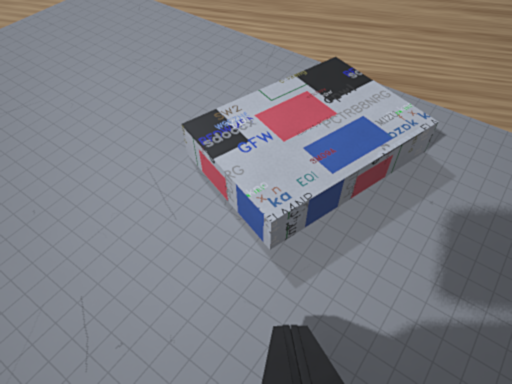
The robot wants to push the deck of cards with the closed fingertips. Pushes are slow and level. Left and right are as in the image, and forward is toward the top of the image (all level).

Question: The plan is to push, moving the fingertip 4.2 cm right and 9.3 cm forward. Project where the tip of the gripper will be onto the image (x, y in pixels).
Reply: (370, 128)

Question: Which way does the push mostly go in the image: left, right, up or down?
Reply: up

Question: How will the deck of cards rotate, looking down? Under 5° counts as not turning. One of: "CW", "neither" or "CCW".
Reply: CCW
